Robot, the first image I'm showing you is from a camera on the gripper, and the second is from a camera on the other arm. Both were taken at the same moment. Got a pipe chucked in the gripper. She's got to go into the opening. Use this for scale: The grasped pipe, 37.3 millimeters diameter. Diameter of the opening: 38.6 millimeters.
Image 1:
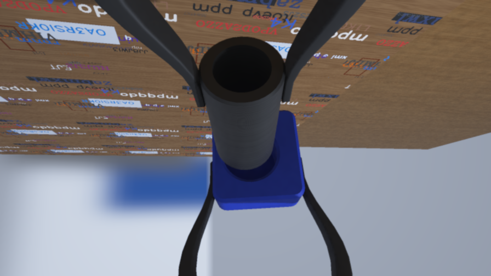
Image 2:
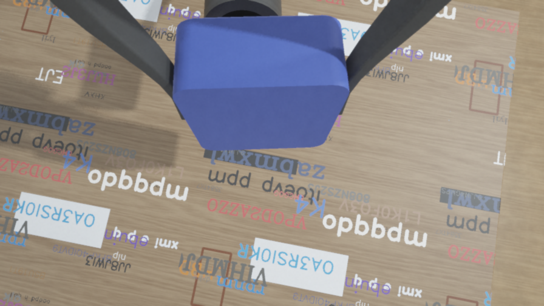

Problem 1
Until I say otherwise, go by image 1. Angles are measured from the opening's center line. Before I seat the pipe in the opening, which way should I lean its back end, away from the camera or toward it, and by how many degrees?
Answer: Toward the camera, by 2 degrees.
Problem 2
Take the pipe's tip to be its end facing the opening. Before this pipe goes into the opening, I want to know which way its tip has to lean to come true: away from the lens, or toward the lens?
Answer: Away from the lens
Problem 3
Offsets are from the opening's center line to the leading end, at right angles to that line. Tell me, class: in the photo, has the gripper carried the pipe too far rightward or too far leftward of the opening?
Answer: It has carried it too far leftward.
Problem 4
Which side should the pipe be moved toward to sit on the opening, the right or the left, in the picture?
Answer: right
